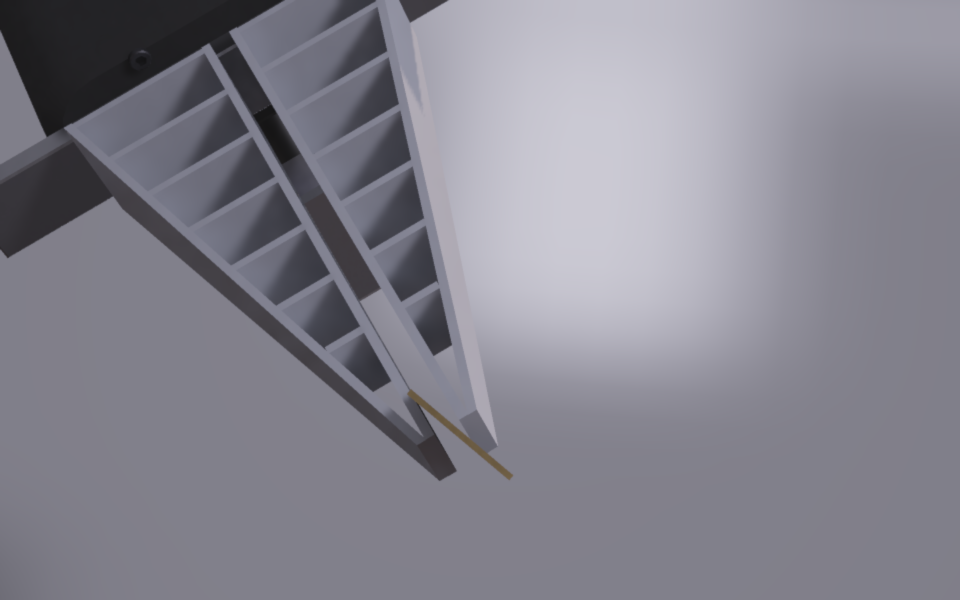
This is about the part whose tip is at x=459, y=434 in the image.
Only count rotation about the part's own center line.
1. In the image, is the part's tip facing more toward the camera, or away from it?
Toward
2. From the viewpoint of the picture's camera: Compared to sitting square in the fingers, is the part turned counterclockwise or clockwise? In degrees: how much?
19.3° counterclockwise
